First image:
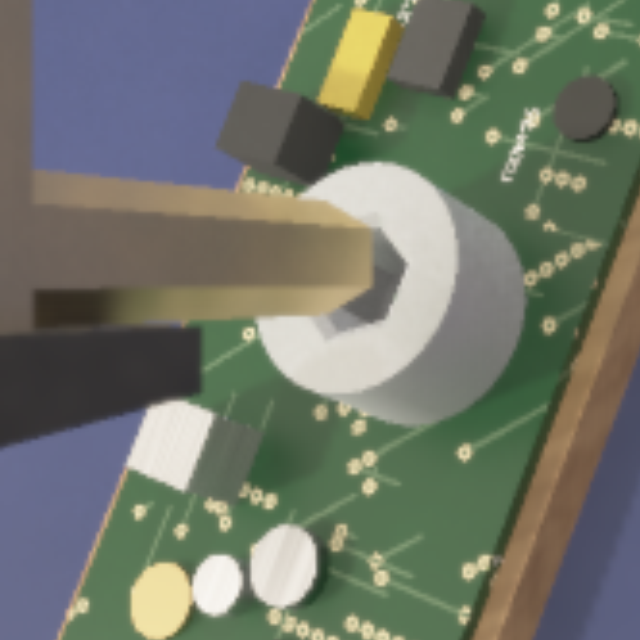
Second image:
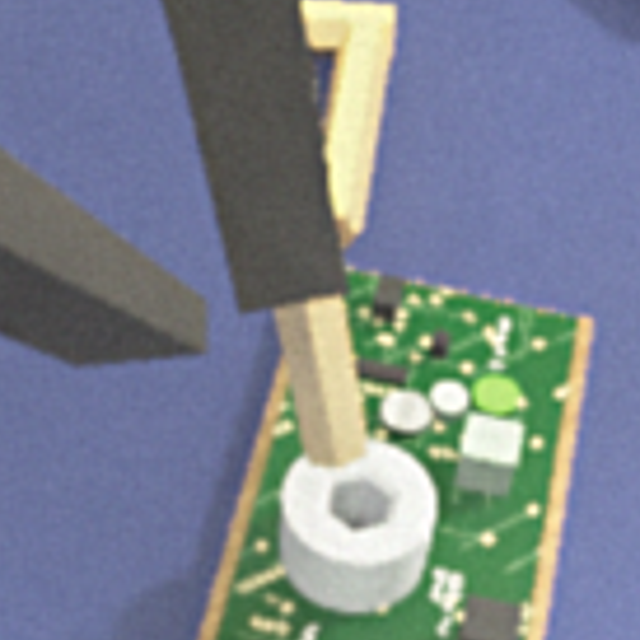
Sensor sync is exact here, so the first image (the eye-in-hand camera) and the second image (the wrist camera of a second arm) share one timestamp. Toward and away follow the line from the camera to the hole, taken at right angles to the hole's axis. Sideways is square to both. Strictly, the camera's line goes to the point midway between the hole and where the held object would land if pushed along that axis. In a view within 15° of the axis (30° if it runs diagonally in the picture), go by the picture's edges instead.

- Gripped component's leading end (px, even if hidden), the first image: (329, 257)
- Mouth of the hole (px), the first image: (352, 276)
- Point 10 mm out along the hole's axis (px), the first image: (290, 243)
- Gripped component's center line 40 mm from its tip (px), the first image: (90, 250)
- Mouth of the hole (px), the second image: (359, 499)
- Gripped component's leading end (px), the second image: (337, 453)
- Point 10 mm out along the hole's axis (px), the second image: (365, 456)
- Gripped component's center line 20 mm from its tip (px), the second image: (312, 327)
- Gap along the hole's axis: 9 mm
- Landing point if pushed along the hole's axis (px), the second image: (332, 493)
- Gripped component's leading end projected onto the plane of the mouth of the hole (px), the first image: (385, 287)
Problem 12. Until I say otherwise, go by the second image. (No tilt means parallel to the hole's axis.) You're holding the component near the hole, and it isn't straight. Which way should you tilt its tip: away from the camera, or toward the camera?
away
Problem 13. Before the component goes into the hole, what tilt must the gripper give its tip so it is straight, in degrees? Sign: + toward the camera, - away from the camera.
-15°
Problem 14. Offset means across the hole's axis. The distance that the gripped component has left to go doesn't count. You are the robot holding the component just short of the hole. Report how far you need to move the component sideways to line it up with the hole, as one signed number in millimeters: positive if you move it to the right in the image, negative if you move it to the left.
+4 mm
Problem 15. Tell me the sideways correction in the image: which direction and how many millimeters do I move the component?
Right, 4 mm
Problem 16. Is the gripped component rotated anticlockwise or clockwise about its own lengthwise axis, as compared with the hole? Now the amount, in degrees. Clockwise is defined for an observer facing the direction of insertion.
Anticlockwise, 16 degrees
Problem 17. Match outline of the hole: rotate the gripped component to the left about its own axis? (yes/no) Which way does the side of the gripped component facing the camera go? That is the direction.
Yes
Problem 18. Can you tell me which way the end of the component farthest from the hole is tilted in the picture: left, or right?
Left
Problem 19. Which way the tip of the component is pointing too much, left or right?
It points too much to the right.
